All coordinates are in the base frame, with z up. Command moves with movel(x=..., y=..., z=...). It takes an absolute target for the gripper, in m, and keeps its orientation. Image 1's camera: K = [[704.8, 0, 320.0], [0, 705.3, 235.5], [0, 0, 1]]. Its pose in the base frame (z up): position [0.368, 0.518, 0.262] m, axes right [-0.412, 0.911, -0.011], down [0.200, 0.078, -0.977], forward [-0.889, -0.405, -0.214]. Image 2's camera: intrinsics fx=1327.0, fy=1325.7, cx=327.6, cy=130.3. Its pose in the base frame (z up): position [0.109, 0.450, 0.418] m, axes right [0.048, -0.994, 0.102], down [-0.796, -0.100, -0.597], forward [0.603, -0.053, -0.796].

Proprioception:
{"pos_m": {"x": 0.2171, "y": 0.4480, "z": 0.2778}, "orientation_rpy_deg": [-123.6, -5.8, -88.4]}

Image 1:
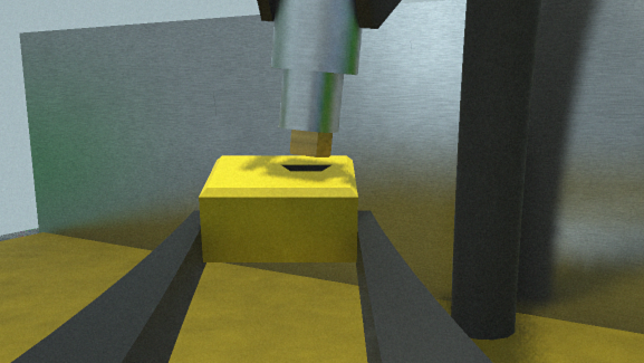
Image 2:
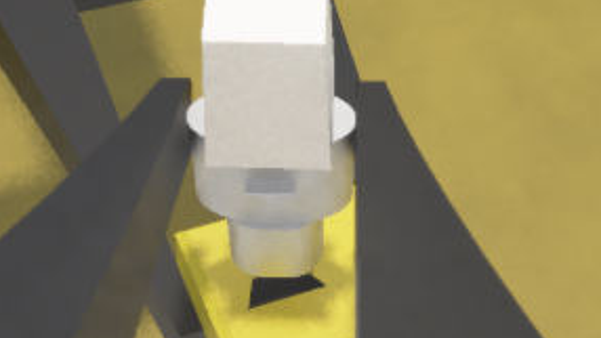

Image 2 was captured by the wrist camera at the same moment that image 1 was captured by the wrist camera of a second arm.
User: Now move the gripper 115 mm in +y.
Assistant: movel(x=0.2171, y=0.5630, z=0.2778)
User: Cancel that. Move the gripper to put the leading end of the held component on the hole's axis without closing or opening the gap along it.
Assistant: movel(x=0.2156, y=0.4473, z=0.2781)
